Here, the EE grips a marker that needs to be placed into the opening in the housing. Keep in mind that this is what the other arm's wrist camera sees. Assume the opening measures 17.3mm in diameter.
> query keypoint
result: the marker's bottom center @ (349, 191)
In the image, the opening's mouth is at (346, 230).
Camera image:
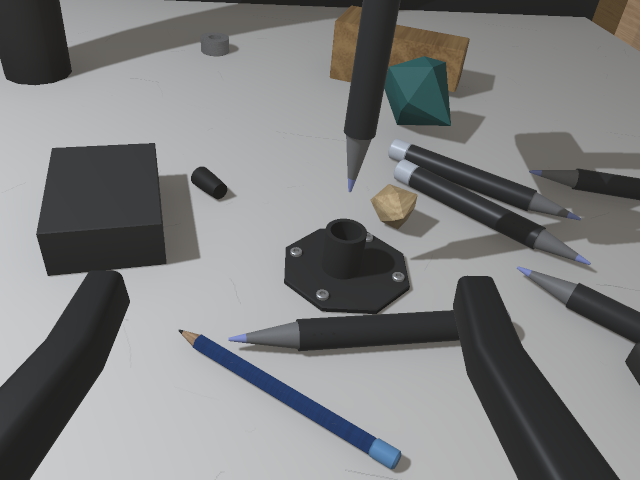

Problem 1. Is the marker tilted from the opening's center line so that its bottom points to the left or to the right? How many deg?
1° left
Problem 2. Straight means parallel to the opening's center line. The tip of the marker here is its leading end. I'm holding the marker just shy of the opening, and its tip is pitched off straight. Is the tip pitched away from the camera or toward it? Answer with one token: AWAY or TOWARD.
TOWARD
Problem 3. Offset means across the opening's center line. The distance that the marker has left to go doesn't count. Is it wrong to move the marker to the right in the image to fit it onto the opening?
No
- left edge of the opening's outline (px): (330, 228)
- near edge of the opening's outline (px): (345, 240)
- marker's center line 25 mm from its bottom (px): (357, 148)
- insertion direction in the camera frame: [-0.08, 0.78, 0.62]
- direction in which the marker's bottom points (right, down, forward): [-0.11, 0.79, 0.60]
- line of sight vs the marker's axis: 59°
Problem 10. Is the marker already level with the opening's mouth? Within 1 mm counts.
no
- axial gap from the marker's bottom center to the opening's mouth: 25.3 mm
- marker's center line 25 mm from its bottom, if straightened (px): (355, 148)
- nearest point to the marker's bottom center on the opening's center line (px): (351, 191)
